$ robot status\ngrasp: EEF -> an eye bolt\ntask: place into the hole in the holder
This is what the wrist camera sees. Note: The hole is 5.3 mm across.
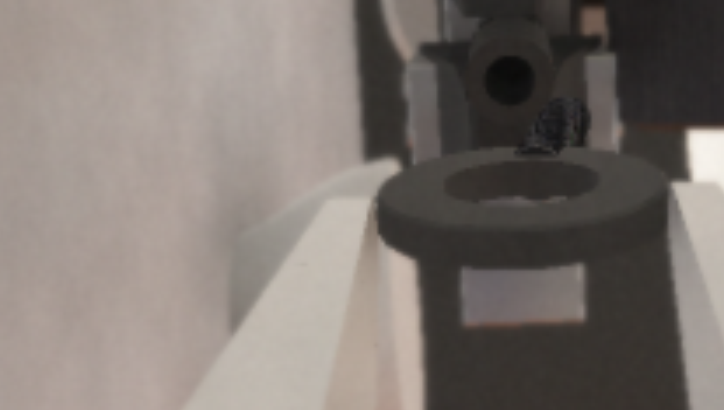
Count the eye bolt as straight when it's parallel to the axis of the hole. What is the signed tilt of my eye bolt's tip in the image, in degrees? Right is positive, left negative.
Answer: 10°
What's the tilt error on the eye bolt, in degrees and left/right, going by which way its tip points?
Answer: 10° right
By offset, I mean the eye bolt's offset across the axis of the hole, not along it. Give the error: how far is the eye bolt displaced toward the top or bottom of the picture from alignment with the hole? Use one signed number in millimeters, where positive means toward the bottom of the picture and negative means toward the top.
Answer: +1.9 mm
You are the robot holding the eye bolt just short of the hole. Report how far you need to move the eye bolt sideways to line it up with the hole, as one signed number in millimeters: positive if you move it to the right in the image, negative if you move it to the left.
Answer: -5.5 mm
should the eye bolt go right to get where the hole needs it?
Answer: no
